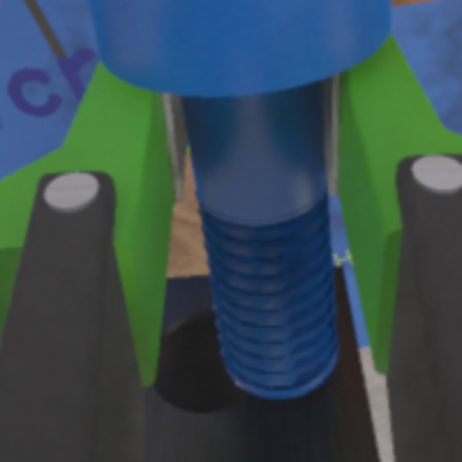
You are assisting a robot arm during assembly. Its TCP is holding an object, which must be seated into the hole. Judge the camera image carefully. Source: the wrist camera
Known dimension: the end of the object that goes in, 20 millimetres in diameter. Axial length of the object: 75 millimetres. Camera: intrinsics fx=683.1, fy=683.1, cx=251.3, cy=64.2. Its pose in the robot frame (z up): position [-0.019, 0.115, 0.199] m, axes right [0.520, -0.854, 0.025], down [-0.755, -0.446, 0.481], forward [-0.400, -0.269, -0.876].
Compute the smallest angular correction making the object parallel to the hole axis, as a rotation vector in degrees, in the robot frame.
[2, -3, -2]

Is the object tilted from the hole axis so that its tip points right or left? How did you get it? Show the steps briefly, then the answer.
Tip at (280, 351)
50 mm back along its center line: (251, 90)
If it were straight, that would be at (263, 100)
The difference has a component of 10.5 px left
At about 7.36 px/mm, that's 10.5 / 7.36 = 1.4 mm
Its rear end leans asin(1.4 / 50) = 2° that way, so its tip points right
Answer: right

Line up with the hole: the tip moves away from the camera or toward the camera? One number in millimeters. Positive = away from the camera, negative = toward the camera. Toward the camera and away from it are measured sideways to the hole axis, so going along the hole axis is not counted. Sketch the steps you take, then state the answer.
Tip at (280, 351), hole at (209, 357)
Gap along the axis ≈ 2.4 mm
Pushed straight in, it lands at (281, 360)
Its miss has a component of 12.3 px toward the camera
Scale that way ≈ 4.99 px/mm
Offset = 12.3 / 4.99 = 2.5 mm
Answer: 2.5

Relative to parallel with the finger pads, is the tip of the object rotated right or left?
right

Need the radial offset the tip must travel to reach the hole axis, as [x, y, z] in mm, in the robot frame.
[-7.1, 10.2, -1.6]

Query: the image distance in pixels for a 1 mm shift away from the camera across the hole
4.9
